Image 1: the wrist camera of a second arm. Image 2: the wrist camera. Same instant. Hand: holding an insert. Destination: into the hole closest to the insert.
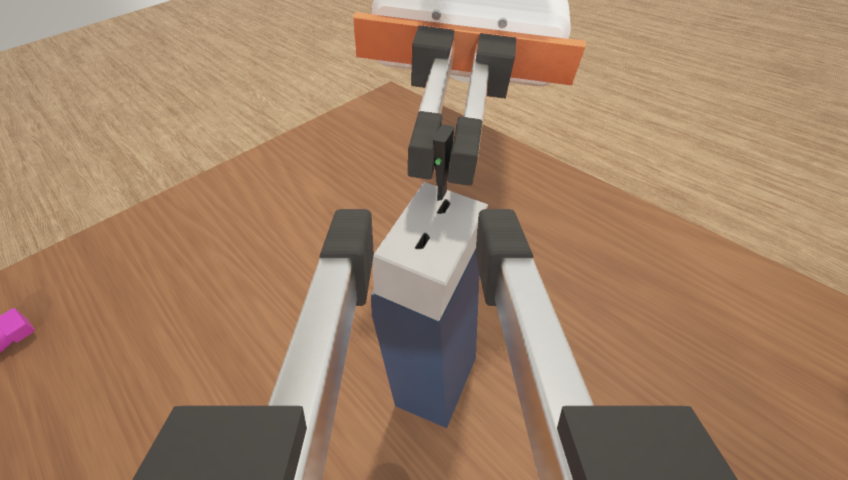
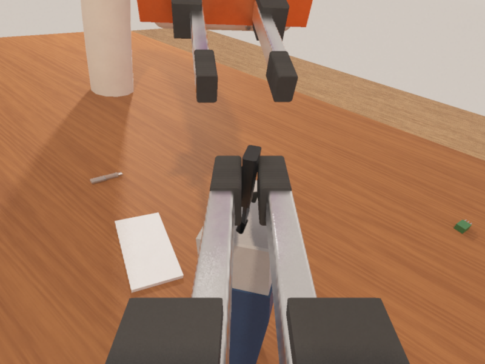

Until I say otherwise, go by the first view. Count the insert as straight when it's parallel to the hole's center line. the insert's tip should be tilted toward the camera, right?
no
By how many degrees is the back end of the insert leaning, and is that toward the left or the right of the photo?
5.3°, toward the left.
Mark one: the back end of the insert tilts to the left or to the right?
left
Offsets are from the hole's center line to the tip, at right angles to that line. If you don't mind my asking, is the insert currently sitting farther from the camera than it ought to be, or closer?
farther
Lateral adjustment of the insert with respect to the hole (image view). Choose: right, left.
Right
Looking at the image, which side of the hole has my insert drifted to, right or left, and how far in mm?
Left, 1.5 mm
